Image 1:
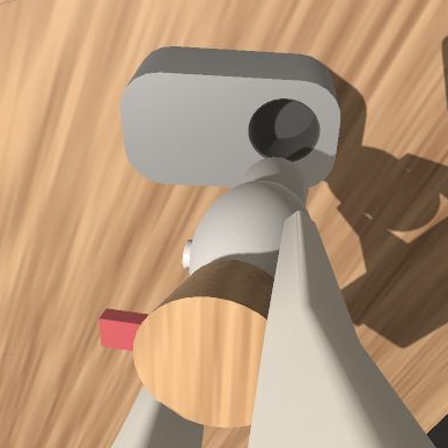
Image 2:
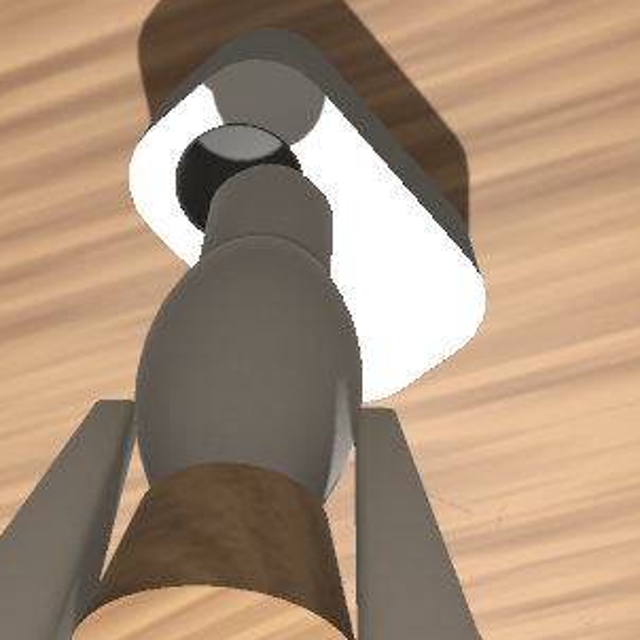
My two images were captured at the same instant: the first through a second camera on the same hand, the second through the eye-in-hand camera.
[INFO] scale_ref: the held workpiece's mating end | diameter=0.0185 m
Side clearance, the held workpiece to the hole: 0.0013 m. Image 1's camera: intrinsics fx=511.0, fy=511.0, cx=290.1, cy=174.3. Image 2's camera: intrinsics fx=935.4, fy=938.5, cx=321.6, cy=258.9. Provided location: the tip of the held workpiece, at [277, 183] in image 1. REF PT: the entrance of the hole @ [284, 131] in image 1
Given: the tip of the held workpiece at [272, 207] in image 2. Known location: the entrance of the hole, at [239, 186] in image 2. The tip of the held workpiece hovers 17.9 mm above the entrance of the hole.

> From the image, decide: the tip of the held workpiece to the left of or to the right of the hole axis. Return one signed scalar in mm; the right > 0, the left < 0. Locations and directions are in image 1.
-2.3
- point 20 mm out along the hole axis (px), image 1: [285, 164]
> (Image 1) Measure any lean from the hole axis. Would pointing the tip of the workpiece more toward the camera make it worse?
No
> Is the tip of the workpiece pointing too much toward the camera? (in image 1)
No
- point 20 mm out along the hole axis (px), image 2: [227, 234]
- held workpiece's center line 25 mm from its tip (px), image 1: [263, 223]
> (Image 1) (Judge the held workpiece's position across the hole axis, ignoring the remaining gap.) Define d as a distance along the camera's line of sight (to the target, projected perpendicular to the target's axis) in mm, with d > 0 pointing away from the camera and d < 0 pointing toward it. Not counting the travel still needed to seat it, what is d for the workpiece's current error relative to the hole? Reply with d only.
7.4
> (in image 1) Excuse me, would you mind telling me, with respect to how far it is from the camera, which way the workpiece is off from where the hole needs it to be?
Too far from the camera
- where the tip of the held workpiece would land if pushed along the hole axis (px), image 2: [279, 166]
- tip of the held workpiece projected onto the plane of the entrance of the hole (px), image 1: [277, 152]
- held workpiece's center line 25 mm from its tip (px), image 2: [259, 317]
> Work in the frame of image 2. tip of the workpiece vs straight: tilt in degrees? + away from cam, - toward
-12°
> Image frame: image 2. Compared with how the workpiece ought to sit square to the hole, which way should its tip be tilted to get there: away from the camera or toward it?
Away from the camera
